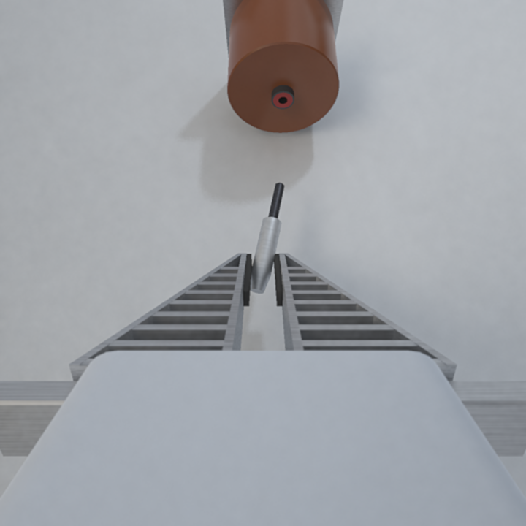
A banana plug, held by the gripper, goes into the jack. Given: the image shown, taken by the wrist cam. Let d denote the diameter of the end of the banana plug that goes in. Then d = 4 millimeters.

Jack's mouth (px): (282, 100)
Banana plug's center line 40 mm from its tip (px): (261, 272)
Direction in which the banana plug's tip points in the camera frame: [0.20, -0.91, 0.37]
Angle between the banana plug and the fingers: 45°
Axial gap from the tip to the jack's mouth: 45 mm
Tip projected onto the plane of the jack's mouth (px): (278, 101)

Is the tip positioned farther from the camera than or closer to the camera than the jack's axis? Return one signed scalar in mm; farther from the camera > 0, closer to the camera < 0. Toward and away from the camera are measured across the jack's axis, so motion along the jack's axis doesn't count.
0

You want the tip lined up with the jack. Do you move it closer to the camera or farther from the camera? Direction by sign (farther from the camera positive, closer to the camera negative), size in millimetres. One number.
0

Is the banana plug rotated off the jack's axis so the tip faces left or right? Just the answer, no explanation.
Right

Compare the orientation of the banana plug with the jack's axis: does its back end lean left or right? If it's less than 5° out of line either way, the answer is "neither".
Left

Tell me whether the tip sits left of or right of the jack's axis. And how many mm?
Left, 2 mm

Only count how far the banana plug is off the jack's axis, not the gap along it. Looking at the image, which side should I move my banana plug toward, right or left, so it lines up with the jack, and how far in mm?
Right, 2 mm
